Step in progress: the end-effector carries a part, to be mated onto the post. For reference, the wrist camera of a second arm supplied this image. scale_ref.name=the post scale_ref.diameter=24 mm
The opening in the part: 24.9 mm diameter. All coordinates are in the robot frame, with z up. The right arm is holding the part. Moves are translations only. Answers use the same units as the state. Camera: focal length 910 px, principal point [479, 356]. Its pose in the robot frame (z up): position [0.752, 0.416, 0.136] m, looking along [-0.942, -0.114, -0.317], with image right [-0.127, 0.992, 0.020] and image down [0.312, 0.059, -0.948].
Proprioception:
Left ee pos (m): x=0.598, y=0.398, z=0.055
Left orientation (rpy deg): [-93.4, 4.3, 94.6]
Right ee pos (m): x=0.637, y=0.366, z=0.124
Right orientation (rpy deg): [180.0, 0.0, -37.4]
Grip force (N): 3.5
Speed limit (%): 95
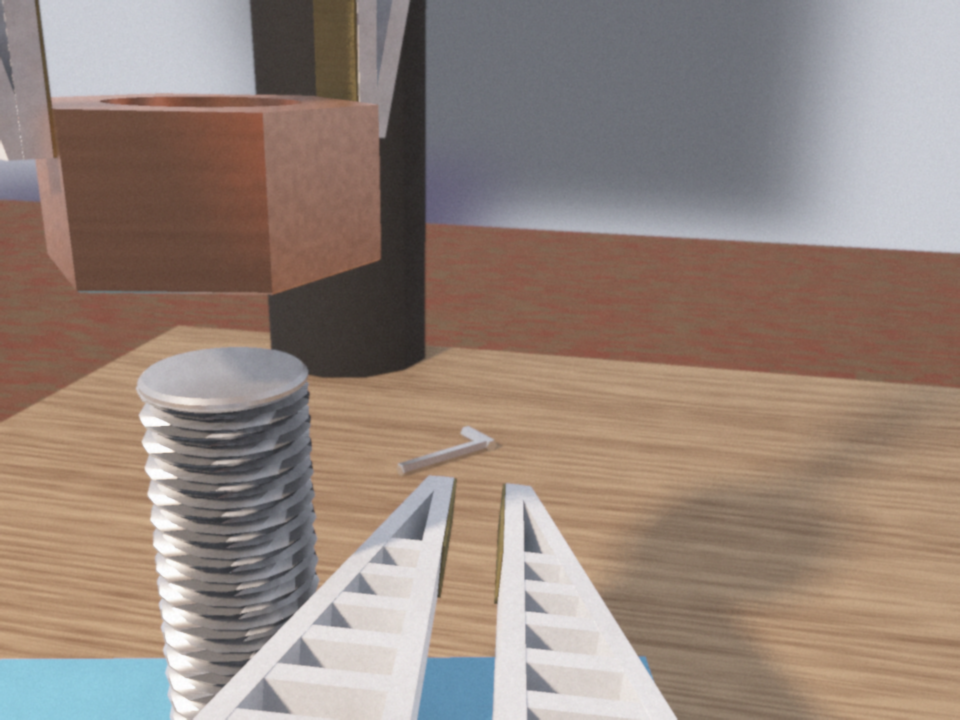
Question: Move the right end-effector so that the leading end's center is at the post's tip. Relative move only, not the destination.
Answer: x=0.000, y=0.000, z=-0.016

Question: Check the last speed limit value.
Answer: 95%
